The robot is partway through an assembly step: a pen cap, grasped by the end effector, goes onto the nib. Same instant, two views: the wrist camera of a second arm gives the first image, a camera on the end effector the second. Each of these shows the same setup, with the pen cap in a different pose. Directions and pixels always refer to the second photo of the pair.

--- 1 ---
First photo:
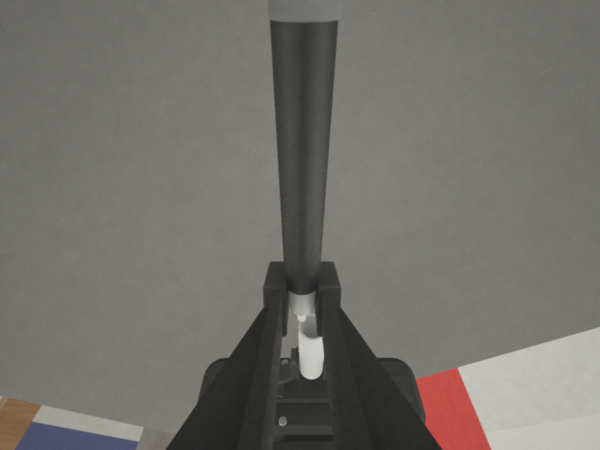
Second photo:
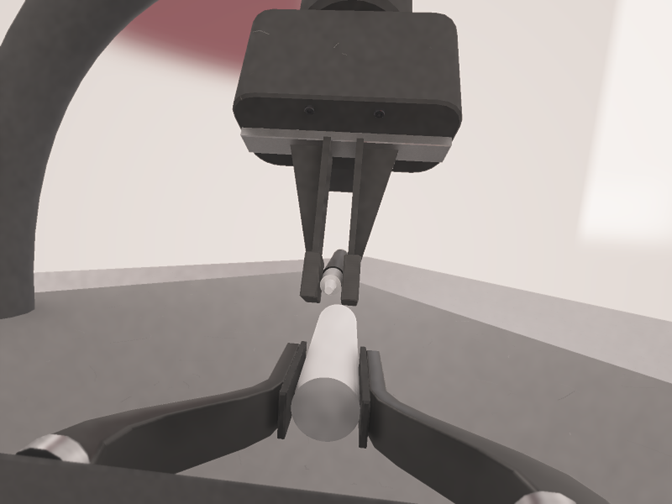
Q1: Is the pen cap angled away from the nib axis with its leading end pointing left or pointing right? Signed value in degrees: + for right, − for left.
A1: -1
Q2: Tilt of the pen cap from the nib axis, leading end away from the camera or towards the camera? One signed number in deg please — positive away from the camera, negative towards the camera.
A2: 0
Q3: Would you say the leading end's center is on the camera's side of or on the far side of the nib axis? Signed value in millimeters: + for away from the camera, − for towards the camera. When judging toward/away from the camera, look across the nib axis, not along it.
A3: +5.5
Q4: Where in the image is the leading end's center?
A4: [337, 322]
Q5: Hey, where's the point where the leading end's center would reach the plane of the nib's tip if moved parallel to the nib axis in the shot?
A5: [340, 306]
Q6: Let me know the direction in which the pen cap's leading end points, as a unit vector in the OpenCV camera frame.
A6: [0.06, -0.12, 0.99]

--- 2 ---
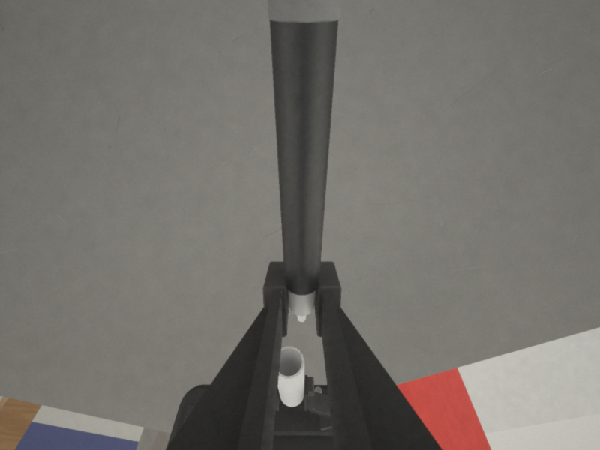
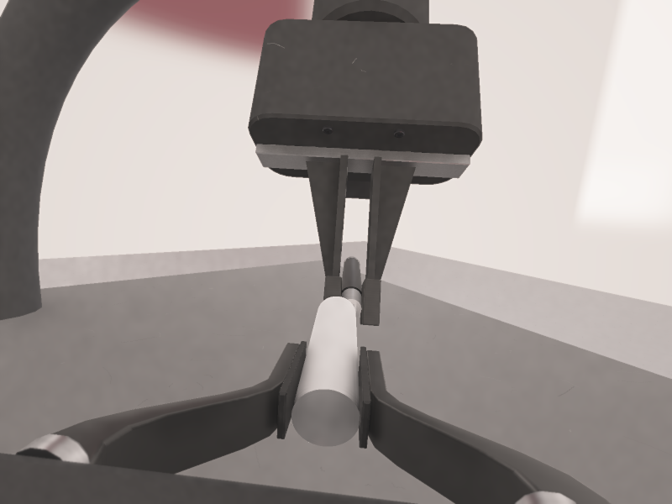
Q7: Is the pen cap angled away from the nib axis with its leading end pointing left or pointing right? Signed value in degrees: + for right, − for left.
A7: -1
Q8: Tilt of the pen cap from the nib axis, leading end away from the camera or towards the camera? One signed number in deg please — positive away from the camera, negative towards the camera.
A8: -4
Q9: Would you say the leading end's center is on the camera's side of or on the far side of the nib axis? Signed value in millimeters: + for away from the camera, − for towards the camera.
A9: -9.1
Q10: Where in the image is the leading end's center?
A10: [336, 313]
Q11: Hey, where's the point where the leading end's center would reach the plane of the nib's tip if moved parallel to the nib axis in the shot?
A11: [339, 295]
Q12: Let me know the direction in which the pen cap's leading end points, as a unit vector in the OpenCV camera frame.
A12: [0.05, -0.24, 0.97]

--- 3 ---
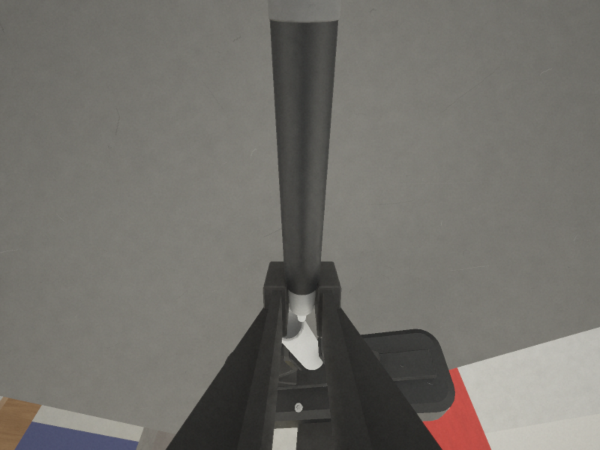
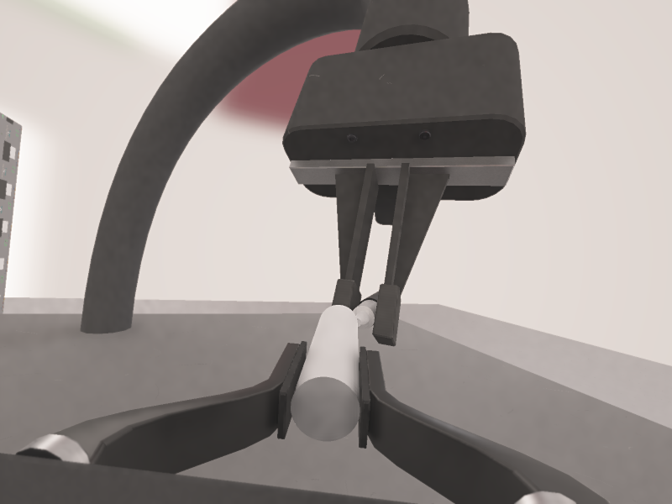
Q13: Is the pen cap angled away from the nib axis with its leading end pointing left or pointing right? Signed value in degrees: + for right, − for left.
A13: -14
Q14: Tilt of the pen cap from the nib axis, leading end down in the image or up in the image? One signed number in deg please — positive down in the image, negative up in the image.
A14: -9
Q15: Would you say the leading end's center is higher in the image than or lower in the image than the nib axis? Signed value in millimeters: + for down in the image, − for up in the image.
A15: -0.5
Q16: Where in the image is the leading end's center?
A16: [338, 323]
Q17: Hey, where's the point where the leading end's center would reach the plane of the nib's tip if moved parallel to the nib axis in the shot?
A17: [342, 320]
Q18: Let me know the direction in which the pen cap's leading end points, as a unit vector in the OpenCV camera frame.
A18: [0.07, -0.12, 0.99]
